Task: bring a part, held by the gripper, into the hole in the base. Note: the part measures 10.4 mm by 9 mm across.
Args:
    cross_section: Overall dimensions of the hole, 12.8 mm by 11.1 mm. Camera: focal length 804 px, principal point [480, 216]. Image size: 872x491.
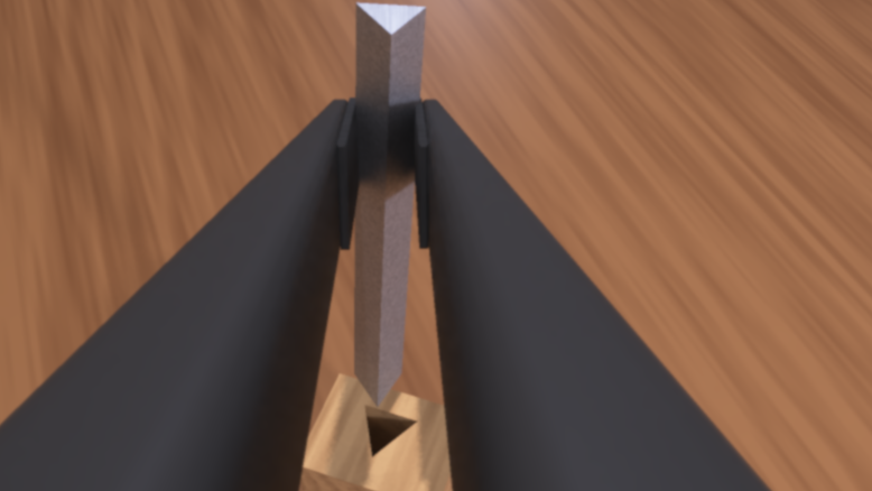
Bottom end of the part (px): [377, 384]
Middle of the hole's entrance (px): [384, 427]
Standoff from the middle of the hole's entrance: 9.3 mm
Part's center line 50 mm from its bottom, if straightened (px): [361, 236]
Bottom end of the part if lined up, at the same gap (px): [382, 407]
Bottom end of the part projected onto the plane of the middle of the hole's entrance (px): [379, 405]

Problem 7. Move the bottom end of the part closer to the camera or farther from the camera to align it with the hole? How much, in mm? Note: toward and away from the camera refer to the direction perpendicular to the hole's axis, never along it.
Closer, 5.5 mm

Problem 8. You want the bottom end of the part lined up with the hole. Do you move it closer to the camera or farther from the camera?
Closer

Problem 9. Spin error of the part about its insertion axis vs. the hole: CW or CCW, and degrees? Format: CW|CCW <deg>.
CCW 22

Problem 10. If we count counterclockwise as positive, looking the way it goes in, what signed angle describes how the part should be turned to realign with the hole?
-22°

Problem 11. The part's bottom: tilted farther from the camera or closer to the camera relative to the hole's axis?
Closer

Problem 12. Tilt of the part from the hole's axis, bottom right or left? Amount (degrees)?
Left, 5°
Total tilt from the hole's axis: 9°
